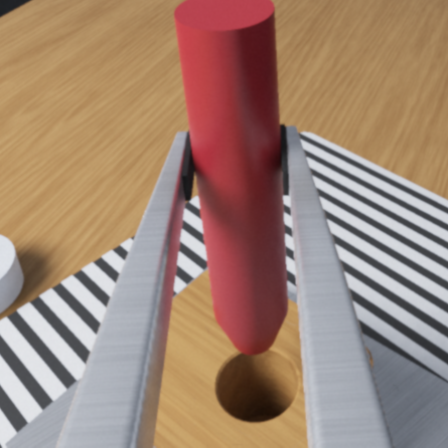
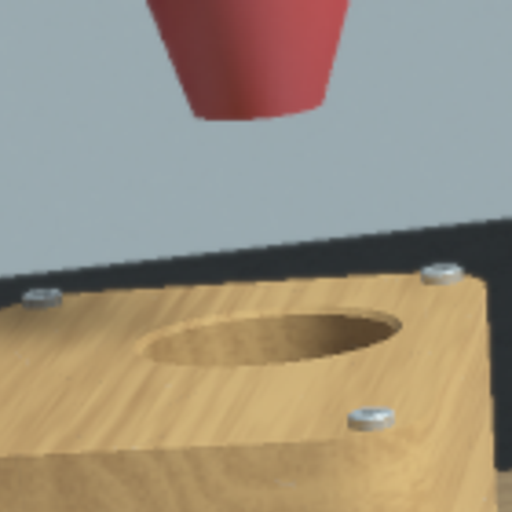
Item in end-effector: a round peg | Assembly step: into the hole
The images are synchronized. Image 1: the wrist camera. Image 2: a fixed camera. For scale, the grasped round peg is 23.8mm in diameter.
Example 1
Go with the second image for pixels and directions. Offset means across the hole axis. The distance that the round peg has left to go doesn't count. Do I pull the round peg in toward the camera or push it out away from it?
Pull it in toward the camera, 1 mm.
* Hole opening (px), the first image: [257, 382]
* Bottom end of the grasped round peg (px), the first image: [253, 336]
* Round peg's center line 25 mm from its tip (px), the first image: [249, 282]
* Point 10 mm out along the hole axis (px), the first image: [256, 363]
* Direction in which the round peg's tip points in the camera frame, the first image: [0.04, 0.86, 0.51]
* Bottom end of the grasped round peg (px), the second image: [258, 108]
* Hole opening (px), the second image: [267, 335]
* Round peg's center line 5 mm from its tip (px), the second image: [255, 63]
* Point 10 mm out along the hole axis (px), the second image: [261, 248]
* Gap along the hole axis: 26 mm
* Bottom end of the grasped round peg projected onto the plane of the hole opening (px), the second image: [273, 334]
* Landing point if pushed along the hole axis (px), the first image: [258, 384]
